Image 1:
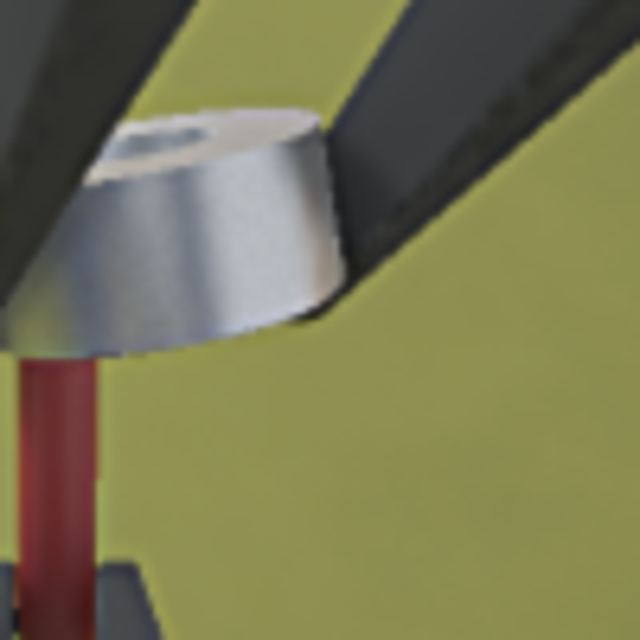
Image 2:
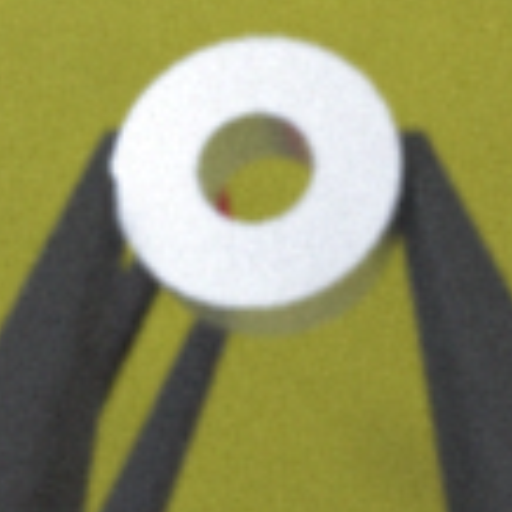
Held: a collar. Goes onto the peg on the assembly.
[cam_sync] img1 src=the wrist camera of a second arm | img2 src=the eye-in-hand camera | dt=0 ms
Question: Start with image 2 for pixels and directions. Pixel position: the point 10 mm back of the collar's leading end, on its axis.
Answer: [259, 179]
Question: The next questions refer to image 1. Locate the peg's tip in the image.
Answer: [57, 354]
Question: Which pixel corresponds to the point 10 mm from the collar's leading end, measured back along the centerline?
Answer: [141, 190]
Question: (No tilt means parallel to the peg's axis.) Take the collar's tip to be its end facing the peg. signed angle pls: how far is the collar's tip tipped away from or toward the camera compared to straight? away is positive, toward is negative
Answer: -2.8°
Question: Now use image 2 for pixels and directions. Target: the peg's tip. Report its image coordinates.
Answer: [200, 200]
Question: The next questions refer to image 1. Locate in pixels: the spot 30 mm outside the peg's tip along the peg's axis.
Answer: [58, 4]
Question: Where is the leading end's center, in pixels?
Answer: [160, 303]
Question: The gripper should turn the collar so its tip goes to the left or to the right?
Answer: So the tip goes to the left.
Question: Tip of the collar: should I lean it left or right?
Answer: Left.
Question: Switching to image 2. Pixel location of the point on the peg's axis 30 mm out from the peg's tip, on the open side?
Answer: [184, 132]
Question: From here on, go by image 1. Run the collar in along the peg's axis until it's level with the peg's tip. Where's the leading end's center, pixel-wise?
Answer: [159, 348]
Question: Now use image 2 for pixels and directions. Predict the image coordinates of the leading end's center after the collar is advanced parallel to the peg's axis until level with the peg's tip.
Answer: [271, 216]
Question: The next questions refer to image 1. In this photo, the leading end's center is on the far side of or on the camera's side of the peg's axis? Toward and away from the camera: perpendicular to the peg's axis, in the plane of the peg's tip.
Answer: Far side
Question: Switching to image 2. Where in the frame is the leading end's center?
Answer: [271, 209]
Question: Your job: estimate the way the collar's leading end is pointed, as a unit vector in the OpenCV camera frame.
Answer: [0.15, 0.50, 0.85]
